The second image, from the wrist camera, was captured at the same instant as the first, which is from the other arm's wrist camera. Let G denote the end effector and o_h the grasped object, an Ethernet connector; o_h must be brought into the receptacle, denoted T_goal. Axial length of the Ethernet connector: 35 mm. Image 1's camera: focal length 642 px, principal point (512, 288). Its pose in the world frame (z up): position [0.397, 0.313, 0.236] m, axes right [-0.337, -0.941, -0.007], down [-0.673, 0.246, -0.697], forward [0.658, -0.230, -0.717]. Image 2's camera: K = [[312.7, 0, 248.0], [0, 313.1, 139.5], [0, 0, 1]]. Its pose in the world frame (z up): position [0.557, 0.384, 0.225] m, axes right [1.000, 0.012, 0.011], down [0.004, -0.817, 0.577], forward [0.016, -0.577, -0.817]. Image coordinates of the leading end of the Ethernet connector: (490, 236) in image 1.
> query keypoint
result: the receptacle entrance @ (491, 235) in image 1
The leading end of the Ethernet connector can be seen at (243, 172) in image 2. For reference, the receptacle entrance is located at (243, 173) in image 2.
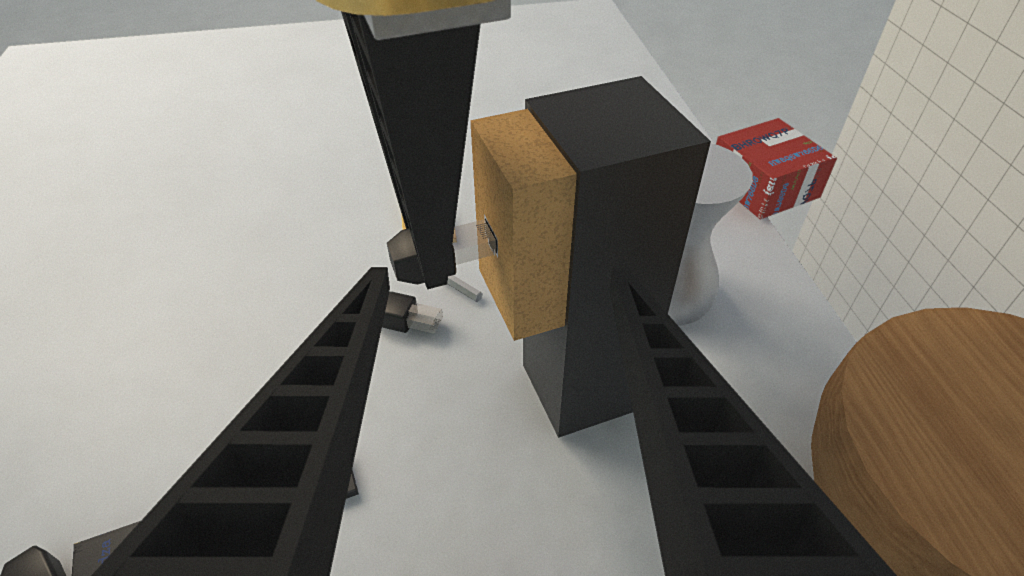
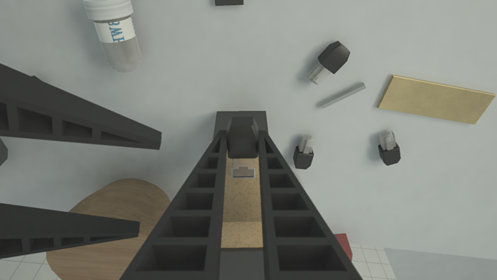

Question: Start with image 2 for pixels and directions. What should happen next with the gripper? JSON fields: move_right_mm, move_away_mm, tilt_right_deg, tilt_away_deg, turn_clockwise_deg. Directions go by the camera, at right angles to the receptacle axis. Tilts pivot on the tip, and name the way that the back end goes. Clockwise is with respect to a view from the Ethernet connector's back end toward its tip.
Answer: {"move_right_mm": 0.0, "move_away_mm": -0.2, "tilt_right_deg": 0, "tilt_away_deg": 0, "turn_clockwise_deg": 0}
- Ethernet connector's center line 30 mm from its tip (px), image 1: (405, 258)
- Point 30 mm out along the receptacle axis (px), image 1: (406, 257)
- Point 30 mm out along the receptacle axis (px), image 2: (242, 129)
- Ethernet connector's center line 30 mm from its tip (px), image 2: (242, 128)
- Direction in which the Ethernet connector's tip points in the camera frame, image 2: [0.01, 0.82, 0.57]
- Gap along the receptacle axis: 0.2 mm
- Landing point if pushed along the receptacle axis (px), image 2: (243, 172)
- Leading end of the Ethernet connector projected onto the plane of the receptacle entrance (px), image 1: (491, 236)
